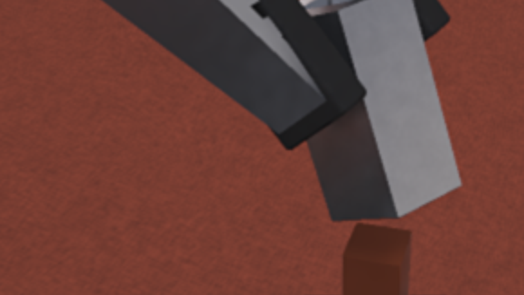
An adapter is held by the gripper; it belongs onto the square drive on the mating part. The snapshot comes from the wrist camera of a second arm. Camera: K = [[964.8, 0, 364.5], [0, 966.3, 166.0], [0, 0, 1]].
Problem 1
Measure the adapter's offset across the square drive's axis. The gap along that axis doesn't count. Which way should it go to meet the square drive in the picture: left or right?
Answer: Left
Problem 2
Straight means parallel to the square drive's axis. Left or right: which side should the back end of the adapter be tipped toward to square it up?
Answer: Right
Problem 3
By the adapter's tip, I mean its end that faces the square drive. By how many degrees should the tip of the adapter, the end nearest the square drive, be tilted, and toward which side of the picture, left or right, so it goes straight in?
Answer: 17° to the left
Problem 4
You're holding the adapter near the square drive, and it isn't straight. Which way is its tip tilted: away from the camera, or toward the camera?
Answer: toward
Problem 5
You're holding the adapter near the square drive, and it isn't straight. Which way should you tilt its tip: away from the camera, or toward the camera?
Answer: away
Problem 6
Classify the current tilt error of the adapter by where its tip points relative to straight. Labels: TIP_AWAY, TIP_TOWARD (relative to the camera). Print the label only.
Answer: TIP_TOWARD
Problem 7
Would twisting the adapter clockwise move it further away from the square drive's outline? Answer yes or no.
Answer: Yes
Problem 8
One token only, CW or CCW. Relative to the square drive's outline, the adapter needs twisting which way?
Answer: CCW
